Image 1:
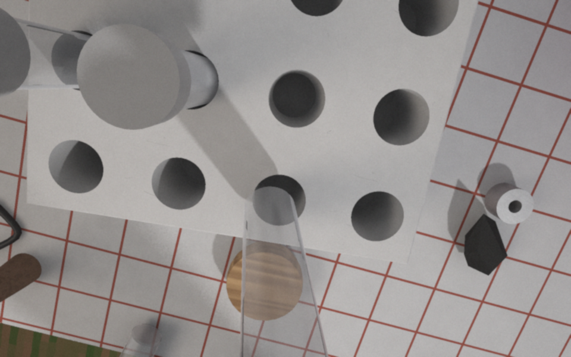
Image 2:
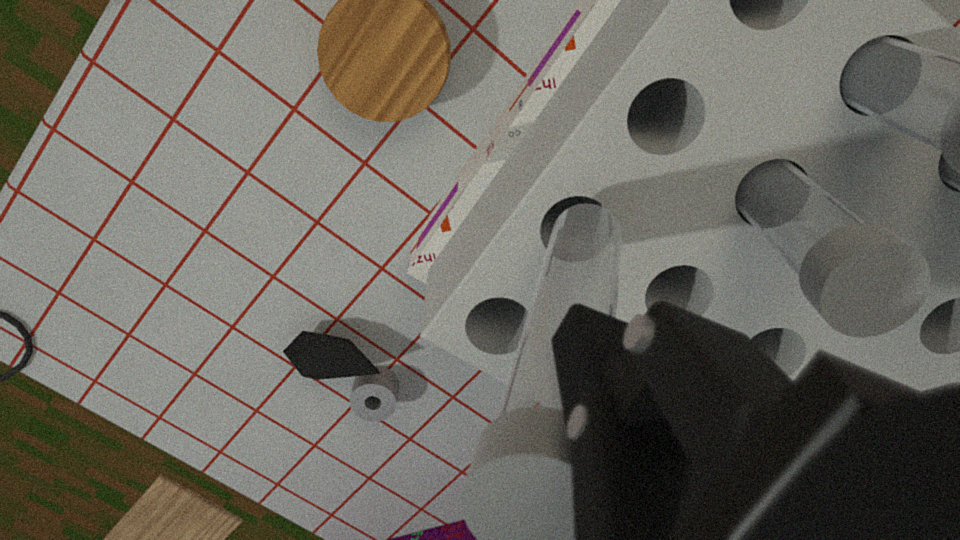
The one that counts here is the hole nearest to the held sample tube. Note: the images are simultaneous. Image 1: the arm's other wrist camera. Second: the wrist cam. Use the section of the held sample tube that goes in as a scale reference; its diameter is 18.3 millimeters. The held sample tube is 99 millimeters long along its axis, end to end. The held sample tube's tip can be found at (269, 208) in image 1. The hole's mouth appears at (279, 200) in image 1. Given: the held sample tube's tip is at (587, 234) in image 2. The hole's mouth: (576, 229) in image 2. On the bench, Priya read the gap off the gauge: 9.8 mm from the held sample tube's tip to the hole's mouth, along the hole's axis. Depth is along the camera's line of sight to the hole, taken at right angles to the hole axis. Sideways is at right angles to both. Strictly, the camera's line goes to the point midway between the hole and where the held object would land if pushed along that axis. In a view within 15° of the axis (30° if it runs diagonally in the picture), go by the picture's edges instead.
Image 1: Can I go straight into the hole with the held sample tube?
Not yet. Tilt the held sample tube's rear end 6.0 degrees left and 10.9 degrees toward the camera, pivoting on its tip. Move the held sample tube 3.3 mm right. Then guide it straight in.
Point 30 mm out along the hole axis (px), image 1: (277, 229)
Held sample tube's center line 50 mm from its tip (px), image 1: (279, 312)
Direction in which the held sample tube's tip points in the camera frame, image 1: [-0.09, -0.42, 0.90]
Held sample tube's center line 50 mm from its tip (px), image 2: (569, 333)
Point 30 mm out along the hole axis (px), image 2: (592, 280)
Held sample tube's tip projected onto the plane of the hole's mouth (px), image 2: (582, 220)
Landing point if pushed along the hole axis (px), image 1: (270, 200)

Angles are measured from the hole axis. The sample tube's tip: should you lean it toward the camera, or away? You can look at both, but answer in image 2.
toward

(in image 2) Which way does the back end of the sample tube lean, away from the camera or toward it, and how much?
Toward the camera, 4.5 degrees.

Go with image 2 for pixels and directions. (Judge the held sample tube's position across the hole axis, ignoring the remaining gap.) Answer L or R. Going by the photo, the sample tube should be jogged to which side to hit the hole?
L

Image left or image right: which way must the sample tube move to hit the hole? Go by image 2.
Image left
